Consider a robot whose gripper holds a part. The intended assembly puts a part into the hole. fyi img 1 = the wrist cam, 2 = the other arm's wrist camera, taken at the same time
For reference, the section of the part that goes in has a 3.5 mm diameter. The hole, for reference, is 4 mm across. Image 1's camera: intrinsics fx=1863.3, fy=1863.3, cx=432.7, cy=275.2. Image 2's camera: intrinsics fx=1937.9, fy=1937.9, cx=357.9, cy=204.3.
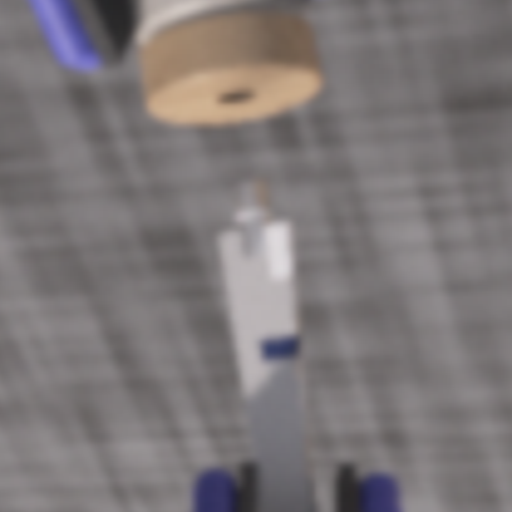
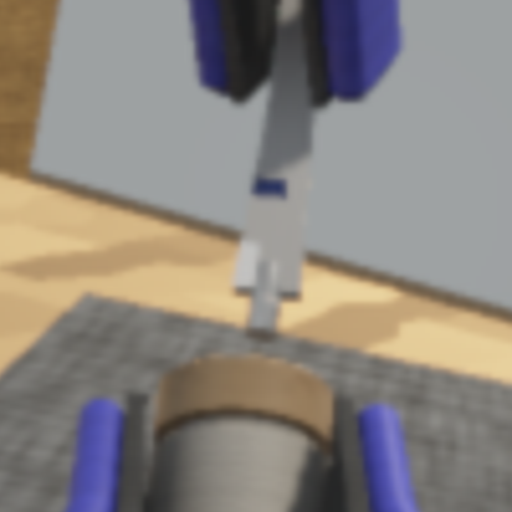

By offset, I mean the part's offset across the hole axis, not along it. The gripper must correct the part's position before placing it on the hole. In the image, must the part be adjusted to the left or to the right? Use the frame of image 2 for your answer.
To the left
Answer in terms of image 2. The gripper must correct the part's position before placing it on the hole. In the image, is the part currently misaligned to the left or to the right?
To the right
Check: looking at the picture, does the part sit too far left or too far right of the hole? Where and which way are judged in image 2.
Too far right
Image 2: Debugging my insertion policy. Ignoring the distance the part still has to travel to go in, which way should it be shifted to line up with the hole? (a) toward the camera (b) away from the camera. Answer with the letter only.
a
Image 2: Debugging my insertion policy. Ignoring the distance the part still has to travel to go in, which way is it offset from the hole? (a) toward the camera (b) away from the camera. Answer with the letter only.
b
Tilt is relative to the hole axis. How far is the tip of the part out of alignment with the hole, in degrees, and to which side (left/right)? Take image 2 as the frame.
2.9 degrees, left
